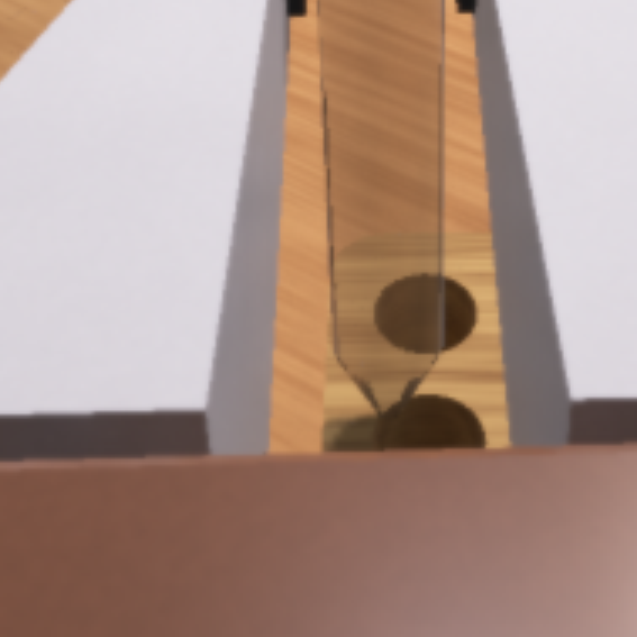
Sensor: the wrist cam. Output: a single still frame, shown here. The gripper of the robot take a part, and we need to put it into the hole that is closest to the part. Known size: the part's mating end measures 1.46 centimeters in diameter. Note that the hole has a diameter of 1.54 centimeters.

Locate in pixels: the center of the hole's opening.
(429, 441)
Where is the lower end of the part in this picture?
(388, 407)
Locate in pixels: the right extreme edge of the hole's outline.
(486, 440)
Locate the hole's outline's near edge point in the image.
(430, 491)
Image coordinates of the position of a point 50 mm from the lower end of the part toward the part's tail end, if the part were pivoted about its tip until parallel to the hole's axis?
(383, 121)
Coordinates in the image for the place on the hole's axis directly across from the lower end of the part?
(429, 429)
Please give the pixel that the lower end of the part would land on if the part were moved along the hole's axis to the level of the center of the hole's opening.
(389, 418)
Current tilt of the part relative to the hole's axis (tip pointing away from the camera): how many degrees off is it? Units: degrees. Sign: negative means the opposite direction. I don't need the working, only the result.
0
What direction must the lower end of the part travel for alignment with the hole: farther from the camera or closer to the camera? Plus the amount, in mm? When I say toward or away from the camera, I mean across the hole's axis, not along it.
closer, 3.6 mm
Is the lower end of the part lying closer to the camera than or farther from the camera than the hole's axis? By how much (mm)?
farther, 3.6 mm
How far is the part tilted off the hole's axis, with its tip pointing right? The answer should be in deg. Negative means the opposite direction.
0
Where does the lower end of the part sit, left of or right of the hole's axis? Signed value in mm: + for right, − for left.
-5.4
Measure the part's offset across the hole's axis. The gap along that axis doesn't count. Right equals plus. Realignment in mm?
5.4 mm
